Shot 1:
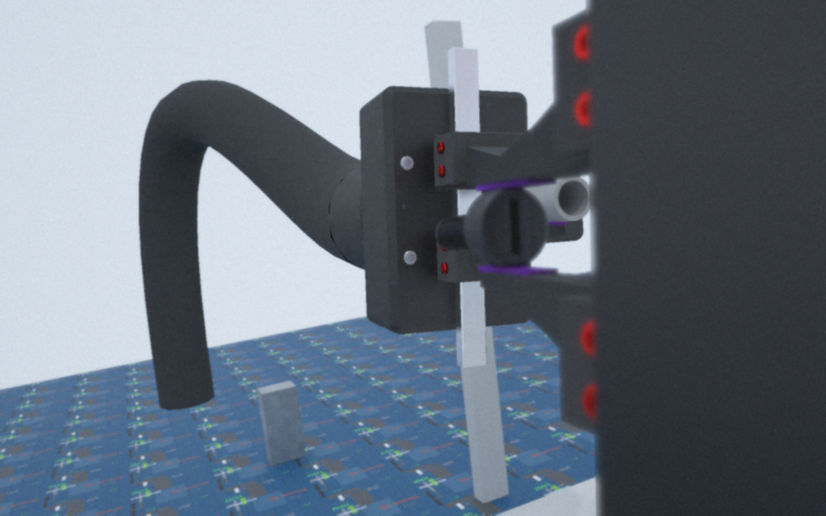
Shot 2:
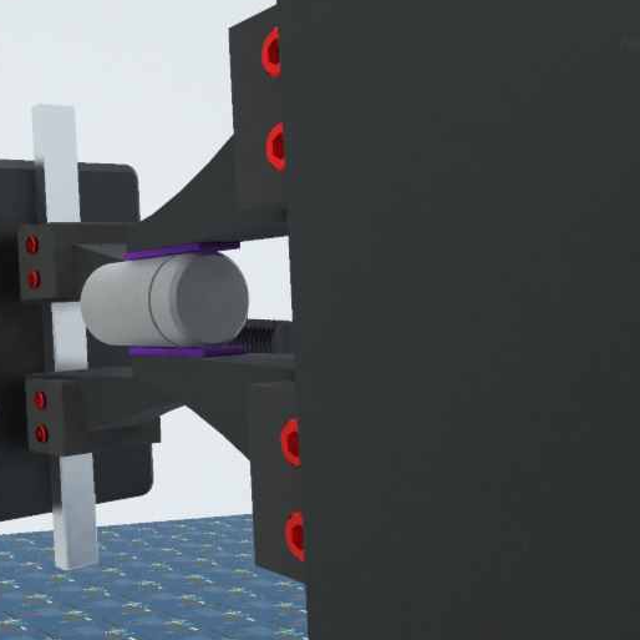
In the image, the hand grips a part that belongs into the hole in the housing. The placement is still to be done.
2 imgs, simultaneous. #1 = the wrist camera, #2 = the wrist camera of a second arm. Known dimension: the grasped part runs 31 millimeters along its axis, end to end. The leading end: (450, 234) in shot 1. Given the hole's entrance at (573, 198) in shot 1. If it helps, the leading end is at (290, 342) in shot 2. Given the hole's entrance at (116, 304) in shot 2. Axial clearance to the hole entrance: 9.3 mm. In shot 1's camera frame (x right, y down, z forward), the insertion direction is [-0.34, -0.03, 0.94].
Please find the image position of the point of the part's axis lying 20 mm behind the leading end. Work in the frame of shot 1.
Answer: (488, 229)
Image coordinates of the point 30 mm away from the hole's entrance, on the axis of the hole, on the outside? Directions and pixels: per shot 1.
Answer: (651, 189)
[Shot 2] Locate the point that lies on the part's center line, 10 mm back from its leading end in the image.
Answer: (255, 340)
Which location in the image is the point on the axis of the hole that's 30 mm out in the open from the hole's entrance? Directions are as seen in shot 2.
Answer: (33, 308)
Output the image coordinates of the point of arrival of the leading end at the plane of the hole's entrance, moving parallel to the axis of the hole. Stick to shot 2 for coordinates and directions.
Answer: (328, 343)
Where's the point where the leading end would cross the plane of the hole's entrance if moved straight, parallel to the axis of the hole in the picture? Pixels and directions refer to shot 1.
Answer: (435, 234)
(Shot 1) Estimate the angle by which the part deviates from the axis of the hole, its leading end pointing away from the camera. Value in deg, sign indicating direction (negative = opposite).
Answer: +1
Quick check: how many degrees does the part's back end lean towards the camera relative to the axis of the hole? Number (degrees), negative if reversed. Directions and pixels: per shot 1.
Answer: +1
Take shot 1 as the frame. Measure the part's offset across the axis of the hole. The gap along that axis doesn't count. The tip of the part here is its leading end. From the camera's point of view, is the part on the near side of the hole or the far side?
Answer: The near side.
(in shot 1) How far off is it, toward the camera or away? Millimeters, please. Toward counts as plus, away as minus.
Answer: +40.4 mm
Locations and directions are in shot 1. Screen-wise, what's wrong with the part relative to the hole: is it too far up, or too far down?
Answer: It's too far down on the screen.
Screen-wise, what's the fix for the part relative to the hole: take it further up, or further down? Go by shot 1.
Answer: Take it further up on the screen.
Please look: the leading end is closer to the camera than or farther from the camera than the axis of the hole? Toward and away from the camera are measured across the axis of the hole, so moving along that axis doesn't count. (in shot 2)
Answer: farther
